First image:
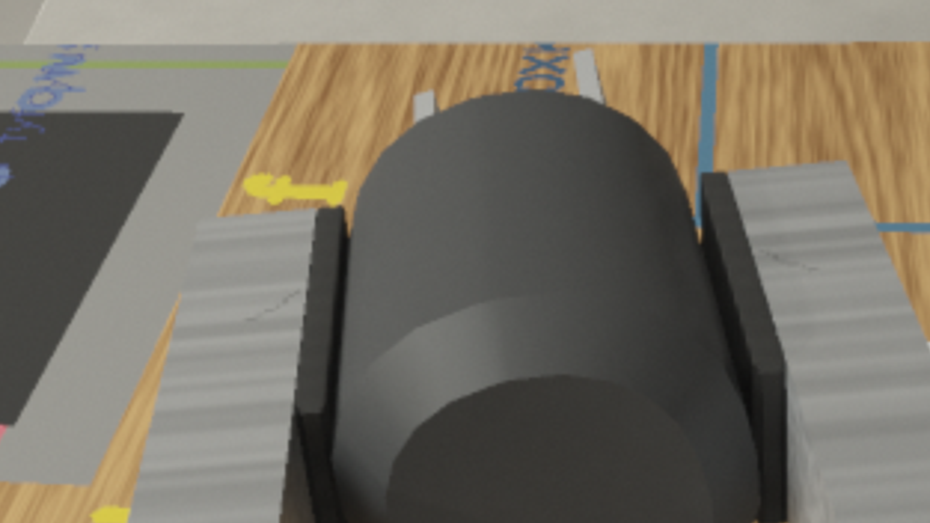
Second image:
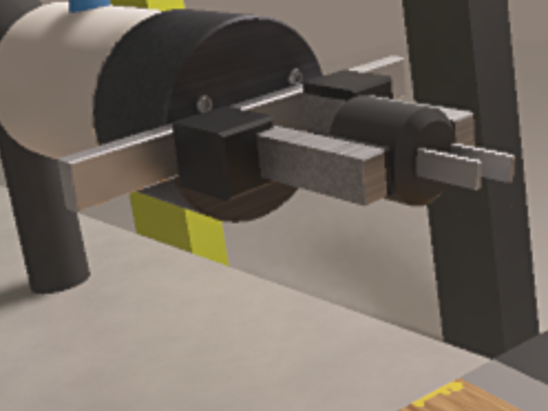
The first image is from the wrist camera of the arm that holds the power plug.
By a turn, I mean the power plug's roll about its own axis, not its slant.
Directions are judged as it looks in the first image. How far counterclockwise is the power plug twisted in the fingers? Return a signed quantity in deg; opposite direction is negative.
11
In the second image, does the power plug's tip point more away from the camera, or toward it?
Toward
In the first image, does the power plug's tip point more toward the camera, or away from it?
Away
